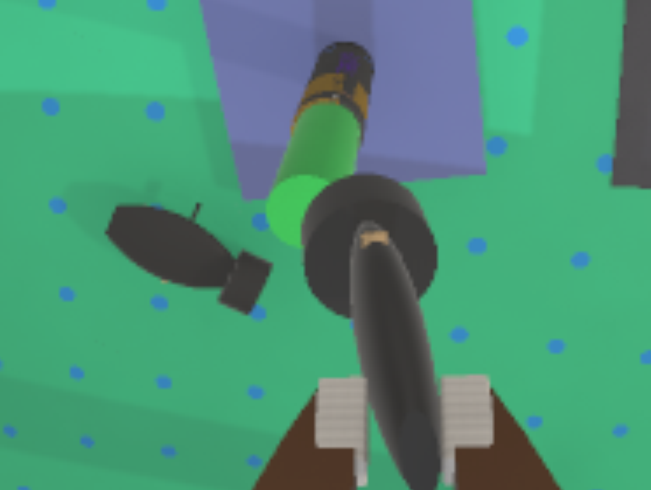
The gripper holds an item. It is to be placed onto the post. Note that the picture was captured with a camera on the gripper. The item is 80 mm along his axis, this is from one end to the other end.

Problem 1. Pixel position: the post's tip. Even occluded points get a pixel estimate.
(306, 212)
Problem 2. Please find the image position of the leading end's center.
(363, 231)
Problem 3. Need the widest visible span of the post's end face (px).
82
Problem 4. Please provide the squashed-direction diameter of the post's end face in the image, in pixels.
73
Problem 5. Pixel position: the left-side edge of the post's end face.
(266, 206)
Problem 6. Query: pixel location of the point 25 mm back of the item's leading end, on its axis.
(376, 281)
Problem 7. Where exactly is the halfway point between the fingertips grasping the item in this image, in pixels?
(403, 390)
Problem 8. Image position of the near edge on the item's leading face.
(374, 173)
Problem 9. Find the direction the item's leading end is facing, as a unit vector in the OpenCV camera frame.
[-0.13, -0.57, 0.81]
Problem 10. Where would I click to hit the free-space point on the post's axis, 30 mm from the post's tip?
(292, 268)
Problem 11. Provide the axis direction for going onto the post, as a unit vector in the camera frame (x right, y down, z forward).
[0.02, -0.61, 0.79]
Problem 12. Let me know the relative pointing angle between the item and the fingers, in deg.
13
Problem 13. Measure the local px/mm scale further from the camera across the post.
3.4
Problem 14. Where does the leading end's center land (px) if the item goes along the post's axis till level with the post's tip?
(368, 182)
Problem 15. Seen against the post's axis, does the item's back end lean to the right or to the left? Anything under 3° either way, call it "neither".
Right
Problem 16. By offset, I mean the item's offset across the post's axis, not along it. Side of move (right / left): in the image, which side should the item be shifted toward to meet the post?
Left
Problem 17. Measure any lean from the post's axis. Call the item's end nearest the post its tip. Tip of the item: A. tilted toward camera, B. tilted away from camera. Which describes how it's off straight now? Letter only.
B
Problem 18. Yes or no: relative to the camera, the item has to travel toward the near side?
No
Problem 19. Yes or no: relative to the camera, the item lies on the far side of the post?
No
